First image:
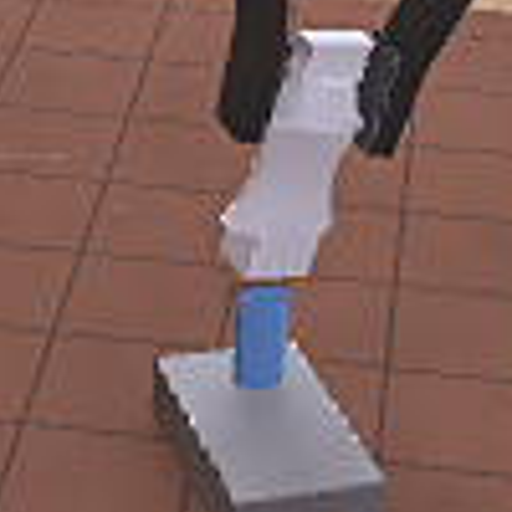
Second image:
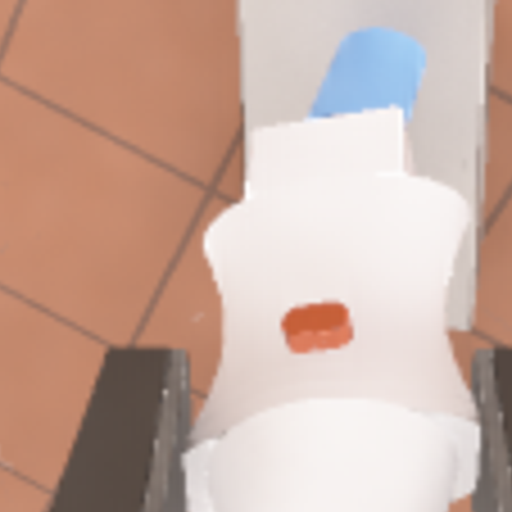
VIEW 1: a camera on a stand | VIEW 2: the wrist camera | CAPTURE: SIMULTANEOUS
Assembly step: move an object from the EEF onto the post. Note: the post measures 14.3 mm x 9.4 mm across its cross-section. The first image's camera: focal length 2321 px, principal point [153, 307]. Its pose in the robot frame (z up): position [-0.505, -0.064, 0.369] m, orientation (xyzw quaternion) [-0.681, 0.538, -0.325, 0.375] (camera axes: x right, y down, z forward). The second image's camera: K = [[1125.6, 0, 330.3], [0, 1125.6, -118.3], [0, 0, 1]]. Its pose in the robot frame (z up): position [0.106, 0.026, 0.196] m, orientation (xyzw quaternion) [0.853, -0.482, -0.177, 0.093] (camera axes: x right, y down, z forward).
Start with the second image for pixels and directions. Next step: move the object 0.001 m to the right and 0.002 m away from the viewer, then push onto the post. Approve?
No. Swing the object's rear end 12° to the left, pivoting on its leading end. Turn it 11° clockwise, as seen from its rear end. Then make that move, and push it straight on.

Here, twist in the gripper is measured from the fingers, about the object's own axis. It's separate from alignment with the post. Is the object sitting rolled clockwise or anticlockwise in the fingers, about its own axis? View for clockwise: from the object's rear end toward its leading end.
anticlockwise

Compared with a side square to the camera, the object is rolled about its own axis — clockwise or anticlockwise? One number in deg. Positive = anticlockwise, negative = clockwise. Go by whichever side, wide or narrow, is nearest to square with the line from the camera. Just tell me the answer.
+12
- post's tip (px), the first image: [264, 296]
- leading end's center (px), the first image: [262, 262]
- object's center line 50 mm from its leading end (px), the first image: [318, 97]
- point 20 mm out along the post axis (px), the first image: [269, 229]
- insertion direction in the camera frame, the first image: [-0.04, 0.86, 0.51]
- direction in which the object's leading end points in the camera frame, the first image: [-0.25, 0.82, 0.52]
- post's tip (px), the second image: [350, 142]
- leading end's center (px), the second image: [336, 162]
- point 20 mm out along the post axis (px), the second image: [318, 230]
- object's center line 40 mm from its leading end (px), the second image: [332, 423]
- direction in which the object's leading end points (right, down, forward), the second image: [0.02, -0.42, 0.91]
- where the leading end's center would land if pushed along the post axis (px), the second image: [349, 127]
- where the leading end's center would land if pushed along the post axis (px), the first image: [260, 291]

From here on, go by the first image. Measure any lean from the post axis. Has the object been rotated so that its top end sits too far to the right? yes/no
yes

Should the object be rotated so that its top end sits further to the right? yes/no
no
